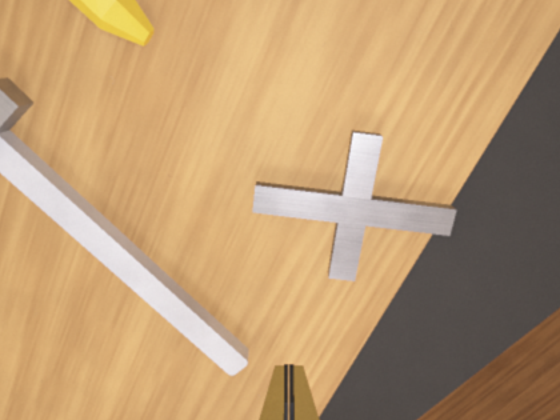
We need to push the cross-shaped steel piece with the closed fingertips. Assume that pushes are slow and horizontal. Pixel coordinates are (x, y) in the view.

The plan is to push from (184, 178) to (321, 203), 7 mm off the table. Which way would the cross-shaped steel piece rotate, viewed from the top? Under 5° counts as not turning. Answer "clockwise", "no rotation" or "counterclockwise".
no rotation
